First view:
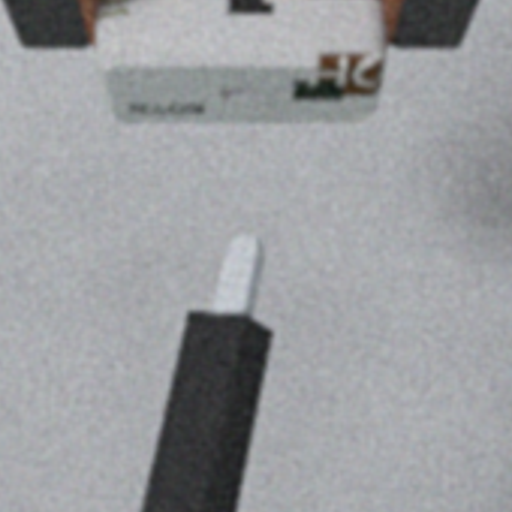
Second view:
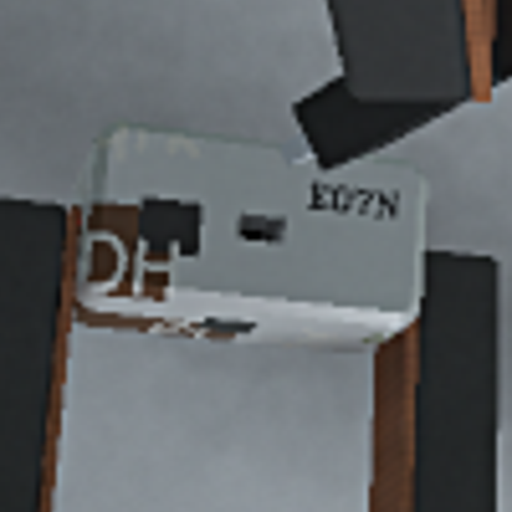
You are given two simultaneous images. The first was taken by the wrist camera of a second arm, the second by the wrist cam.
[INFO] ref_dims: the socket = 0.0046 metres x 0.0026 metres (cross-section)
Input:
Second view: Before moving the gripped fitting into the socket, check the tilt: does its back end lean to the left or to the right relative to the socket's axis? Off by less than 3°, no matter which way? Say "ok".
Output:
right
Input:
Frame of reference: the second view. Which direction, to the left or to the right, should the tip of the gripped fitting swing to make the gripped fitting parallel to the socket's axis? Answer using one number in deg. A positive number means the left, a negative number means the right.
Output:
-12
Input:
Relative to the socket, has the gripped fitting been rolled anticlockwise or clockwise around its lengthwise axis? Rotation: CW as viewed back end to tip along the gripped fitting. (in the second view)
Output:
anticlockwise
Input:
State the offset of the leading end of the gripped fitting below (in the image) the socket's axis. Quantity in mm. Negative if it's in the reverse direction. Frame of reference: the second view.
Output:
-3
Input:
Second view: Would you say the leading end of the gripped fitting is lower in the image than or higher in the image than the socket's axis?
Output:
higher
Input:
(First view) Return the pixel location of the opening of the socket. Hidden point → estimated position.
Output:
(241,94)
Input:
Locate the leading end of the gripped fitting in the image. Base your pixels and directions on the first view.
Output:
(249,238)
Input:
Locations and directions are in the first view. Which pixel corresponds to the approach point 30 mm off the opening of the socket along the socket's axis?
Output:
(241,349)
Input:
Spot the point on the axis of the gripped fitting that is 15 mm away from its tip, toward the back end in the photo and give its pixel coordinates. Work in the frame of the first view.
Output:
(220,369)
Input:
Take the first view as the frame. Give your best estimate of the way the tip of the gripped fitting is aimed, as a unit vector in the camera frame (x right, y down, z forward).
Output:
[0.21, -0.87, 0.45]
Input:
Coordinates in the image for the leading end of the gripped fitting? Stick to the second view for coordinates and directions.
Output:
(294,153)
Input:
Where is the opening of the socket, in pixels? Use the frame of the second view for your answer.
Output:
(262,228)
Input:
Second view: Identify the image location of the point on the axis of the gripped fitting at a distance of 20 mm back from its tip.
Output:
(398,91)
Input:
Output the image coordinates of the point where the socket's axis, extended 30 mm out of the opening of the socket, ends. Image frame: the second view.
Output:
(337,143)
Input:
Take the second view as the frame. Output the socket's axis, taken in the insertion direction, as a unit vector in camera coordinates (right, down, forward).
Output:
[-0.35, 0.27, 0.90]
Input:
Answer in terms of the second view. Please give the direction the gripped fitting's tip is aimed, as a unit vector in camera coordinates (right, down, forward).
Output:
[-0.53, 0.25, 0.81]
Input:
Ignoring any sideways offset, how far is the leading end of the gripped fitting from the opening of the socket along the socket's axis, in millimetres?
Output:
17 mm
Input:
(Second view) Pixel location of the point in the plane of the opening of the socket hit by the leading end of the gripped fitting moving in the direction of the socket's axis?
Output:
(255,199)
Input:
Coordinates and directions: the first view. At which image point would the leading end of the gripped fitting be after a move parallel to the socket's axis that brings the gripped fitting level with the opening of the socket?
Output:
(248,104)
